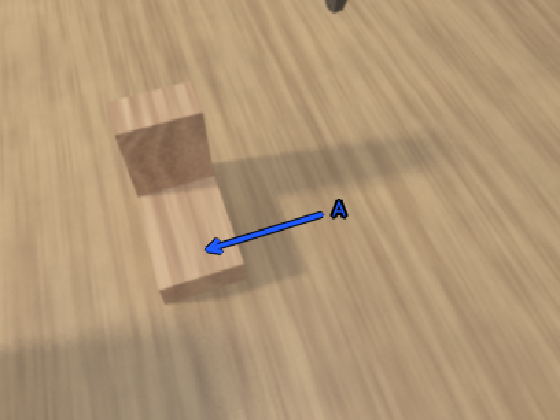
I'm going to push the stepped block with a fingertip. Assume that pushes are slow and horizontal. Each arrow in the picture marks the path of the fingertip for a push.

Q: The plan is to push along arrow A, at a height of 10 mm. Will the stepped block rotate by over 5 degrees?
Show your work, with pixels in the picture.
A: The push goes from (321, 214) to (208, 249).
In the picture, it goes mostly left.
The center of mass is at (175, 184). Projected to the push's height, it's at (180, 200).
The push's line passes below the center of mass.
Pushing left, below the center of mass, turns it clockwise.
Answer: Yes
